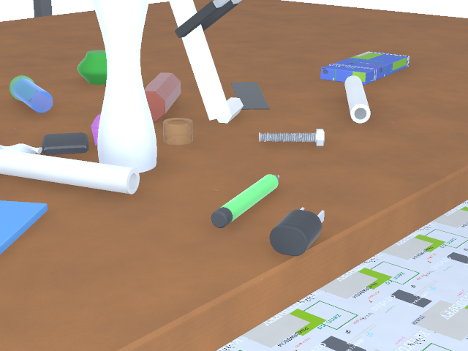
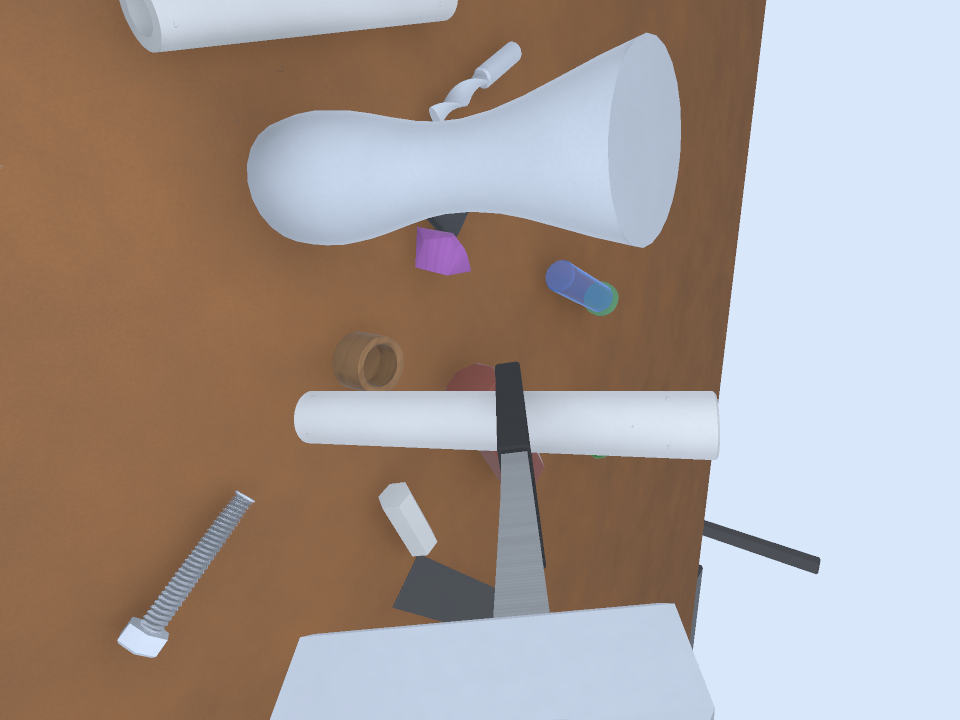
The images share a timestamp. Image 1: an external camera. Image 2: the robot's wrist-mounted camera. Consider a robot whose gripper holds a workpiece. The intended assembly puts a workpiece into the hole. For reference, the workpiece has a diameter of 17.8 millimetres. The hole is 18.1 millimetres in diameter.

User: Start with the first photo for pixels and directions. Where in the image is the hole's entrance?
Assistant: (177, 121)
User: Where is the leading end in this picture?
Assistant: (220, 116)
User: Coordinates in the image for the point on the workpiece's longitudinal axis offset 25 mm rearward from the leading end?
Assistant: (210, 86)
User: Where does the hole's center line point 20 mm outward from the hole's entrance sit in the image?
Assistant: (177, 97)
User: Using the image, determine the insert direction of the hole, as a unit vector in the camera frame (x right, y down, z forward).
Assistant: [0.00, 0.95, 0.32]
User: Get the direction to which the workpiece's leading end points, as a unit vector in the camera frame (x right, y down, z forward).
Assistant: [0.31, 0.94, 0.16]
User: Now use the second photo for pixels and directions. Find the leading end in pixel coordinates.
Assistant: (311, 416)
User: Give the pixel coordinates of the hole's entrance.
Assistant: (382, 366)
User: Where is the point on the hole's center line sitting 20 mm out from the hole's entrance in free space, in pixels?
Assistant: (416, 374)
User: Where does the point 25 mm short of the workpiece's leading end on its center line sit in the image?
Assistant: (375, 418)
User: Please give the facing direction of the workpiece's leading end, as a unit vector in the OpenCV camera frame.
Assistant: [-0.95, 0.02, 0.33]
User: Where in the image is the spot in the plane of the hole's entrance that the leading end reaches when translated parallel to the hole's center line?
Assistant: (295, 410)
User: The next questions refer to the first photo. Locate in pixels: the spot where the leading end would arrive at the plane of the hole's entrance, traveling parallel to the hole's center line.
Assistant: (220, 128)
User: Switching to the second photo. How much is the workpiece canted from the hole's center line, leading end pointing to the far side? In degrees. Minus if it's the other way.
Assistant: -15
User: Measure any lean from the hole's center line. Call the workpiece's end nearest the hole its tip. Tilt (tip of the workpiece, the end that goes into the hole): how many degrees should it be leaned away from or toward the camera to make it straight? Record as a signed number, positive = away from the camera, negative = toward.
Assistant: 15°
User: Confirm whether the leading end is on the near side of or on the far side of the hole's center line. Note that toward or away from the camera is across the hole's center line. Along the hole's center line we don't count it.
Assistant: Near side
